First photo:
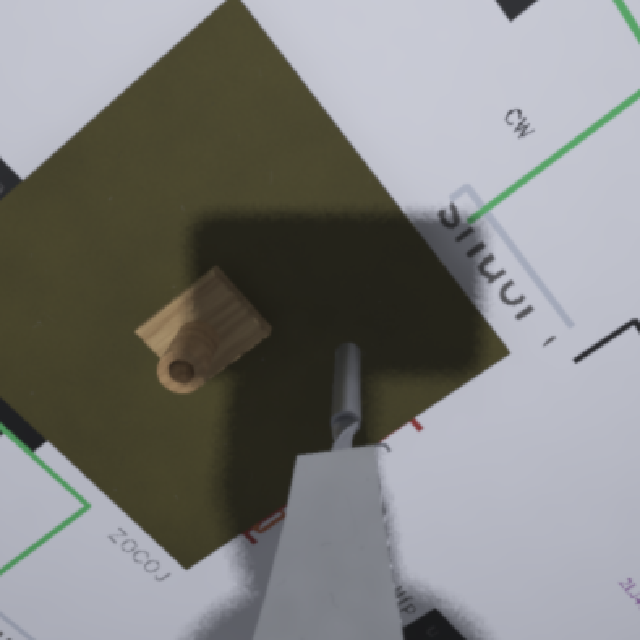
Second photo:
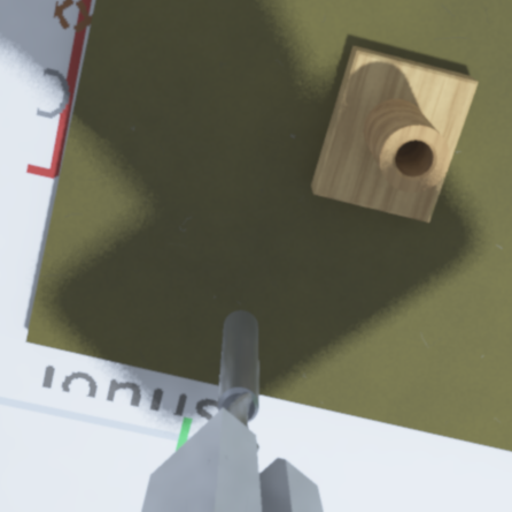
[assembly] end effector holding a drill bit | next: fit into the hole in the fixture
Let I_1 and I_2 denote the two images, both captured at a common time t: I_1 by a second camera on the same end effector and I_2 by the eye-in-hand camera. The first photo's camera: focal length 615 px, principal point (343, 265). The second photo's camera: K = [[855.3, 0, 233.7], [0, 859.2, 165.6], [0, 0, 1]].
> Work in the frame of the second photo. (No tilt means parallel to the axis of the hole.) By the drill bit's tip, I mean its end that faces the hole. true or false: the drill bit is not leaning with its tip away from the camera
false

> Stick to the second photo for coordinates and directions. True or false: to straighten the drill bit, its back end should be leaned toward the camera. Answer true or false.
false

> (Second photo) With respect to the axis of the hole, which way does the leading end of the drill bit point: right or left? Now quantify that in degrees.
0 deg

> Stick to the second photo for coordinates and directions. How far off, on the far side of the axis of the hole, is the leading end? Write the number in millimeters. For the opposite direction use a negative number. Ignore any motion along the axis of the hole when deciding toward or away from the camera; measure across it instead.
20.9

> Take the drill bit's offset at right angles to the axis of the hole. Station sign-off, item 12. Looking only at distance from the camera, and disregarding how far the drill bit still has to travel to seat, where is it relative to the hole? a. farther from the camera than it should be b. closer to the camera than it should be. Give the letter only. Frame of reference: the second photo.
a

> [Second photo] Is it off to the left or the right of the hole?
left

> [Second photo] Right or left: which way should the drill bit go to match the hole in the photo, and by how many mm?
Right, 35.2 mm
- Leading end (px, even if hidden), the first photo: (348, 352)
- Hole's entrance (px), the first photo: (180, 372)
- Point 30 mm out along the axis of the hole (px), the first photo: (142, 444)
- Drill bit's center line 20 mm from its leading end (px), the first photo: (346, 400)
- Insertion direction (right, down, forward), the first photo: [0.00, -0.30, 0.95]
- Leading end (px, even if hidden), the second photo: (240, 324)
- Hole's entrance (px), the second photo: (414, 159)
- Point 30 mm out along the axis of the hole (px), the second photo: (461, 227)
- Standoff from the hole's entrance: 1.5 mm
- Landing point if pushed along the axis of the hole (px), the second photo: (240, 320)
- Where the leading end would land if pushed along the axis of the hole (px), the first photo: (348, 349)
